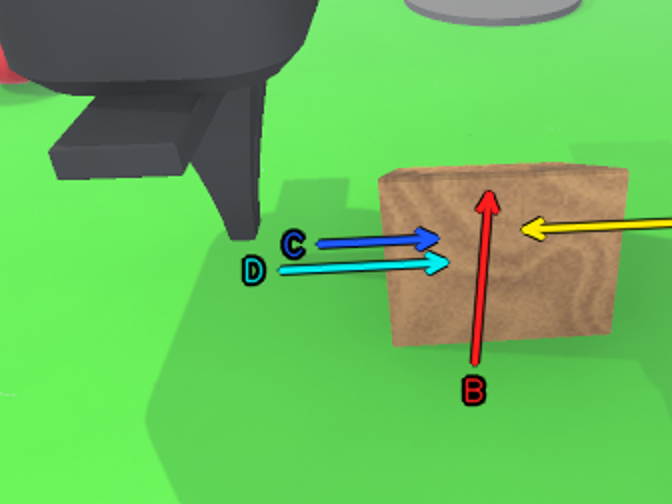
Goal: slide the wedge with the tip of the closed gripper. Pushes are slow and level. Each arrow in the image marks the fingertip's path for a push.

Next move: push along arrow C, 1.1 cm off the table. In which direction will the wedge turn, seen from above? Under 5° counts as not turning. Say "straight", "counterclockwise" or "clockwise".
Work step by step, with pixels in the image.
The push goes from (319, 244) to (435, 238).
In the image, it goes mostly right.
The center of mass is at (492, 221). Projected to the push's height, it's at (492, 234).
The push's line passes through the center of mass.
Pushing right, through the center of mass, slides it with almost no turn.
Answer: straight
